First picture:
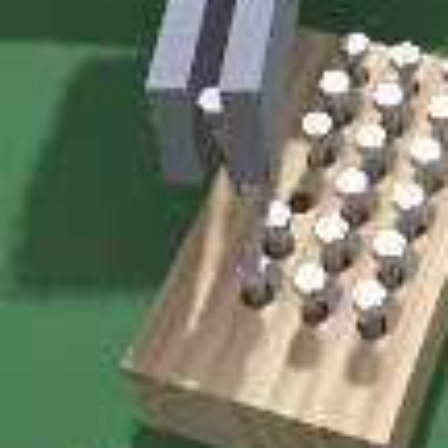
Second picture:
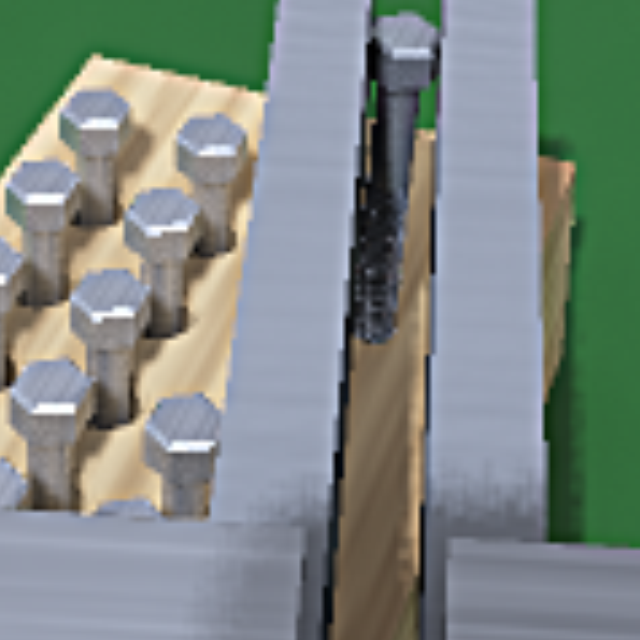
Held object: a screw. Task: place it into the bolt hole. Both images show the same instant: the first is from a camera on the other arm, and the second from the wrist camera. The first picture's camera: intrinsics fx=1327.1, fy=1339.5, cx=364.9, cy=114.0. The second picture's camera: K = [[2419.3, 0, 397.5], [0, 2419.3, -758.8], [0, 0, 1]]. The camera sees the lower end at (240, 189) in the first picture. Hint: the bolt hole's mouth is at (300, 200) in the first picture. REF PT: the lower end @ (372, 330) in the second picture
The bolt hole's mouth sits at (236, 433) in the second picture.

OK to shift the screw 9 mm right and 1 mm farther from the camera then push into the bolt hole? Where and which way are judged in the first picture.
Not yet. Tilt the screw's top 3.4° right, pivoting on its lower end. Then make that move, and slide it straight in.
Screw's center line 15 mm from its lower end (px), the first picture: (222, 130)
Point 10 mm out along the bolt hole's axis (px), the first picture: (294, 162)
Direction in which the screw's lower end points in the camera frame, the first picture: [0.10, 0.62, 0.78]
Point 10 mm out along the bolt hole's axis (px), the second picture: (239, 304)
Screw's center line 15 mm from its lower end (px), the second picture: (393, 132)
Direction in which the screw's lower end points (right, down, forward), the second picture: [-0.10, 0.97, 0.23]
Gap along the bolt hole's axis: 6 mm
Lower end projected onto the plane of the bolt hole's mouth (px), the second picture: (368, 410)
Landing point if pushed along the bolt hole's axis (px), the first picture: (244, 213)
